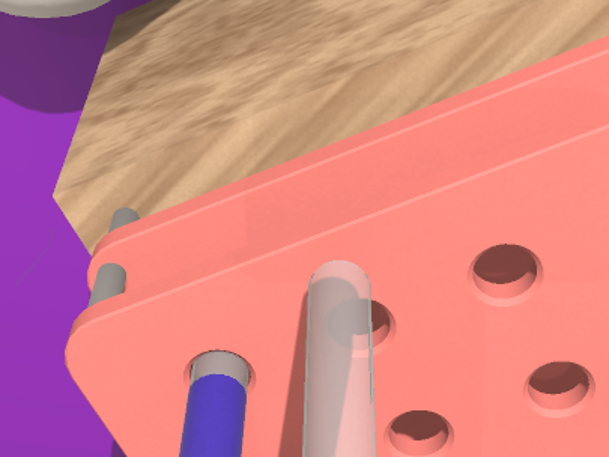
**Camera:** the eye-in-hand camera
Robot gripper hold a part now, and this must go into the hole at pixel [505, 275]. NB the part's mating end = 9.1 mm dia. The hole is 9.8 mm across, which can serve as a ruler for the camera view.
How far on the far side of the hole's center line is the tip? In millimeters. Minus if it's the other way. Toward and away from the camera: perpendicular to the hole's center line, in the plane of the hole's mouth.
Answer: -6

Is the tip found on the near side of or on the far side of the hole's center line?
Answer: near side

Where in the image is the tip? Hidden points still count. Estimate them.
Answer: (339, 283)

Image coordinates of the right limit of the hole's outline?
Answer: (537, 272)

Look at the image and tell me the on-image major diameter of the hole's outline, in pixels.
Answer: 65

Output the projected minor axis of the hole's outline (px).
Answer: 53

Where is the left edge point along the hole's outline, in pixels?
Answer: (473, 278)

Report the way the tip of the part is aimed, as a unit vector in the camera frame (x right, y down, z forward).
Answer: [0.00, -0.49, 0.87]

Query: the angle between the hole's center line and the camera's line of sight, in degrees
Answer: 35

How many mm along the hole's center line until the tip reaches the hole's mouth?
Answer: 7 mm

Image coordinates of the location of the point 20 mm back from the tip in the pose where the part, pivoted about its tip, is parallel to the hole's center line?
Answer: (339, 370)

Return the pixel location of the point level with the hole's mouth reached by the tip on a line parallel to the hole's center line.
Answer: (339, 255)
